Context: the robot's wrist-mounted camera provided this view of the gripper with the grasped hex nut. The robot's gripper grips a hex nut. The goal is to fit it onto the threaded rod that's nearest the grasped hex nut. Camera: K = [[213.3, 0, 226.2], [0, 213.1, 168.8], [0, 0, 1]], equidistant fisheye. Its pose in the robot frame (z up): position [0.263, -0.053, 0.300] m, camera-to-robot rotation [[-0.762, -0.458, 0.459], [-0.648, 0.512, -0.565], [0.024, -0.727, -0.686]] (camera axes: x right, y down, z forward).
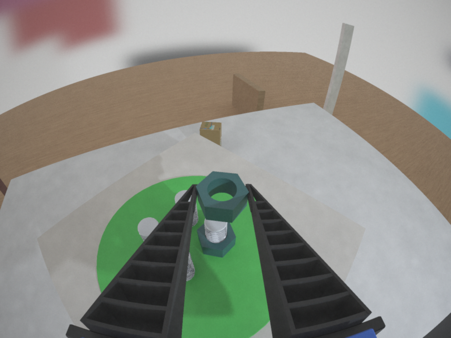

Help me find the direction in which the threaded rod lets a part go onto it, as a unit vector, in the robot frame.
[0.00, 0.00, -1.00]

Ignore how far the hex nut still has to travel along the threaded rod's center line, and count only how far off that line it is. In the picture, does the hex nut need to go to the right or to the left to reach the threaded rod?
It needs to go to the left.

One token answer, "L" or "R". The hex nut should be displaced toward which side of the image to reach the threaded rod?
L

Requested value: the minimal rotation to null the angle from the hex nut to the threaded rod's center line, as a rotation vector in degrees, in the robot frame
[2, 1, 0]

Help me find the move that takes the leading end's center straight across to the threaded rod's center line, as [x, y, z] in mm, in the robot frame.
[4.0, 3.2, 0.0]

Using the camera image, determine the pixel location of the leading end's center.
(222, 203)

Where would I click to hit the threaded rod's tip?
(215, 221)

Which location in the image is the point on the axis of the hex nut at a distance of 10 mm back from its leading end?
(222, 195)

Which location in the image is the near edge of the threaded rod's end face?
(215, 230)

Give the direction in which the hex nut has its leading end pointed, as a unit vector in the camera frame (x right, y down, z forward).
[-0.02, 0.70, 0.71]

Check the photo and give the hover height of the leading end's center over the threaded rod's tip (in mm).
25.6

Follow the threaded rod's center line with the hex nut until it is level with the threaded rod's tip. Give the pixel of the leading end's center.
(221, 221)

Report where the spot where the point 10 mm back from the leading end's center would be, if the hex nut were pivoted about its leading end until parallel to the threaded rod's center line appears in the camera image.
(222, 194)
